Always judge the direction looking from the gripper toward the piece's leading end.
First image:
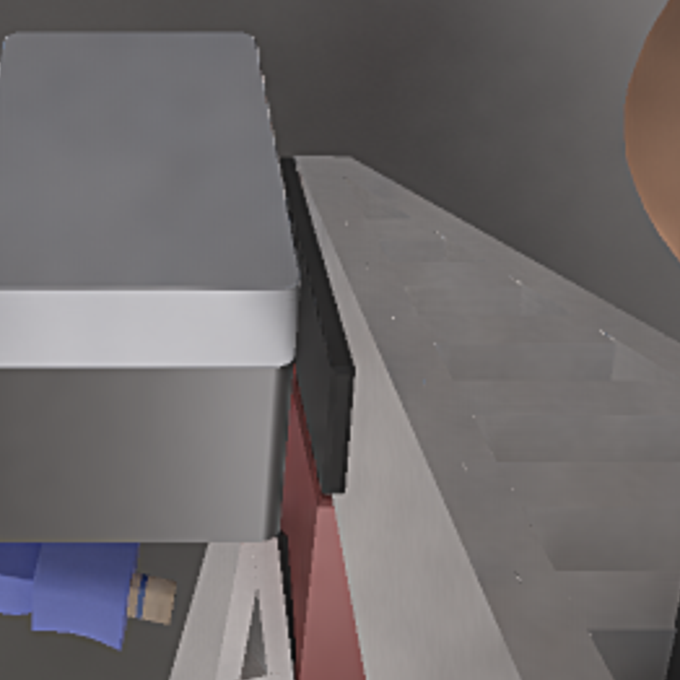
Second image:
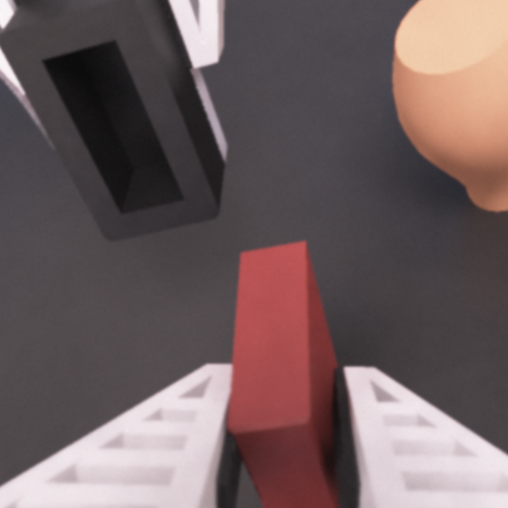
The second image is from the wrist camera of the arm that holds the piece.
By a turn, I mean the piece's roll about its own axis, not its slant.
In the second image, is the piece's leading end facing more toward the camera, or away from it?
away
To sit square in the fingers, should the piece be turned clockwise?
yes
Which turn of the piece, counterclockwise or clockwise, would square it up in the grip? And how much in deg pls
clockwise, 13 deg
